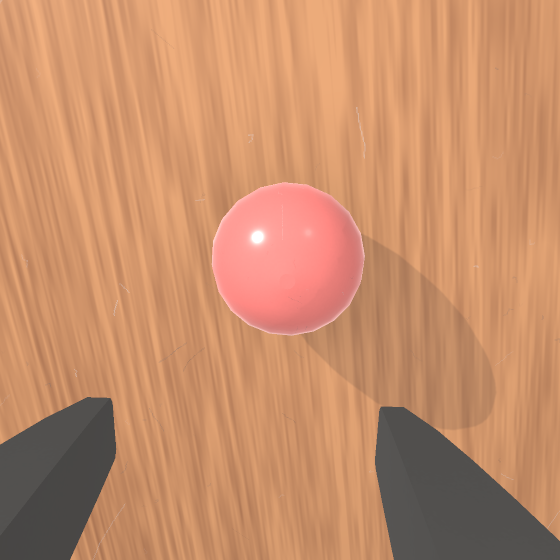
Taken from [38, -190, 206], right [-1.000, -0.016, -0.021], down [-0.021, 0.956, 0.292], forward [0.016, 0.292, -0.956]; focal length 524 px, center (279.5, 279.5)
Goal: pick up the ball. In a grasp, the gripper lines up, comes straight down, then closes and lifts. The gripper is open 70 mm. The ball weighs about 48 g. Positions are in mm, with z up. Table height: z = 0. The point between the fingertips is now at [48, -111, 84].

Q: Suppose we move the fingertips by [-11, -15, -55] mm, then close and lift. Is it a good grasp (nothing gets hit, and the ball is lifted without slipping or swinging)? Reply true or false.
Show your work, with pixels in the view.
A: Open fingertips: [192, 304] and [388, 310]
Their height above the table: 30 mm
Way in: clear.
The fingers overlap it by 22 mm from their tips.
Width at the pads: 48 mm
Once gripped, the pads press on it about 20° from head-on.
Weight: about 48 g
Center of mass: [287, 259], 17 mm horizontally from the middle of where it's gripped
The pads can hold that.
Answer: true

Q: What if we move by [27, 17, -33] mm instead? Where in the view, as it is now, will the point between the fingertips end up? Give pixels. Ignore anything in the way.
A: [174, 417]

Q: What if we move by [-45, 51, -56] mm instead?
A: [371, 466]

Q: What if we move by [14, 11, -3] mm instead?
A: [196, 458]

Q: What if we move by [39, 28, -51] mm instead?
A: [153, 415]
